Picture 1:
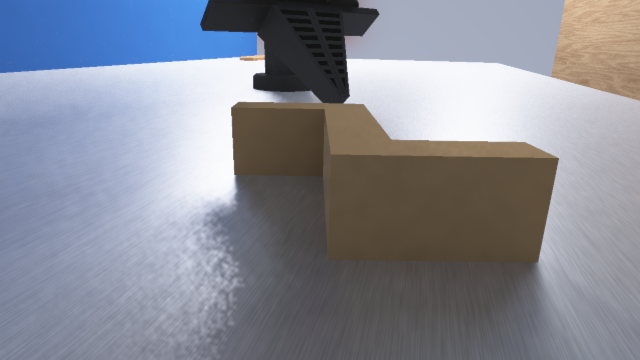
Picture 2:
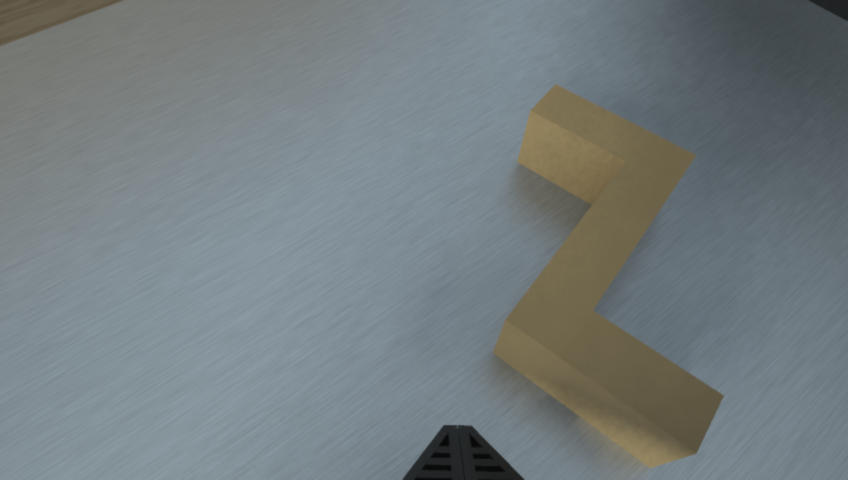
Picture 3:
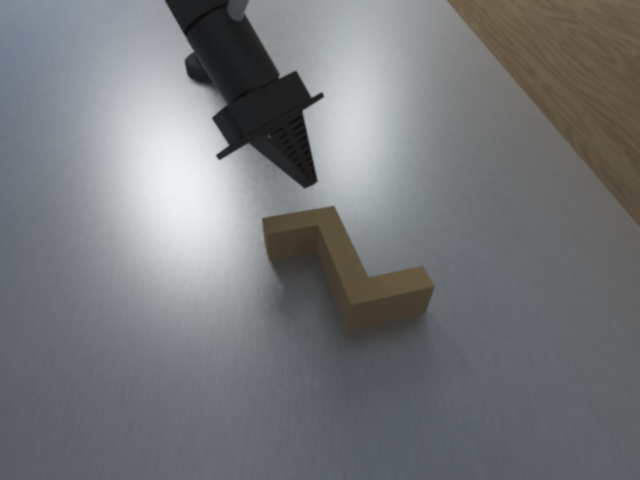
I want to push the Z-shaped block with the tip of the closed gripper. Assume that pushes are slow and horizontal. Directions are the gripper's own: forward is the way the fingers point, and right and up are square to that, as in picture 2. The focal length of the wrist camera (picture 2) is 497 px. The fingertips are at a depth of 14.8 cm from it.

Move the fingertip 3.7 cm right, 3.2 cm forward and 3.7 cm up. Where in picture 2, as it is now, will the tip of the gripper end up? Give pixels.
(562, 297)

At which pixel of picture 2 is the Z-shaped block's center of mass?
(596, 251)

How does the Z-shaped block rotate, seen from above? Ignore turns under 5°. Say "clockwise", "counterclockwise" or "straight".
straight
